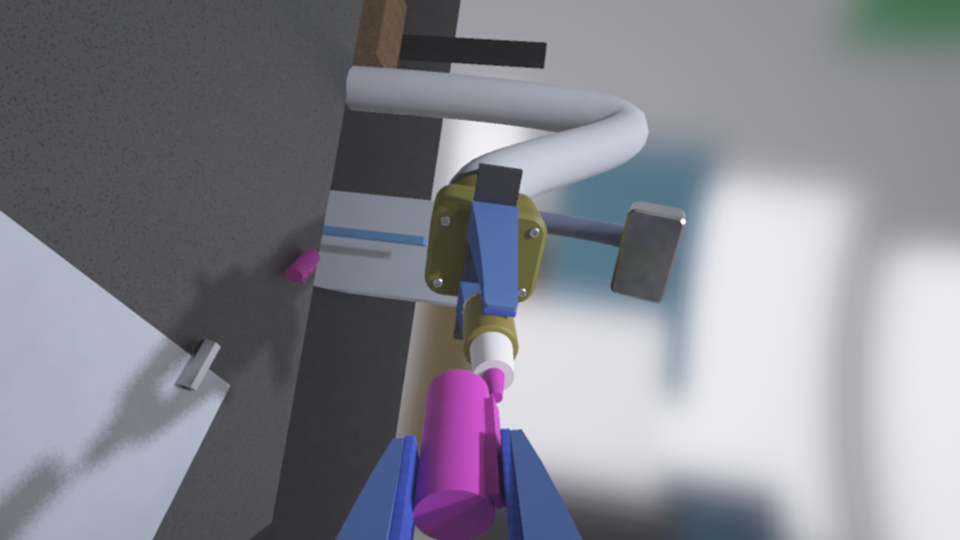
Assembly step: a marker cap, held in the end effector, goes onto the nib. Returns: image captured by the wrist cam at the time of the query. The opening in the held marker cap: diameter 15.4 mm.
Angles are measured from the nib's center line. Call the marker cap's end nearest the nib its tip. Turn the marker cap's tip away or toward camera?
away
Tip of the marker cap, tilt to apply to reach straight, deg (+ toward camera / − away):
-1.7°
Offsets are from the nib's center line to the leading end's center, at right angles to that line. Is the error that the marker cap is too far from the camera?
No
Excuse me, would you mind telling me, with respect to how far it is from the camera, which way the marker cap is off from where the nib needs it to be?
Too near the camera
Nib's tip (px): [495, 398]
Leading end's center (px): [458, 393]
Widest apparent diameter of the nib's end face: 15 px
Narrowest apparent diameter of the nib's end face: 11 px
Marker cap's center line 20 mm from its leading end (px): [456, 449]
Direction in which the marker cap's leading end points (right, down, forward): [-0.02, -0.46, 0.89]
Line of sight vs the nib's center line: 42.0°
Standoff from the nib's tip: 1.3 mm
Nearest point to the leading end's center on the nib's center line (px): [495, 401]
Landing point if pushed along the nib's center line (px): [458, 389]
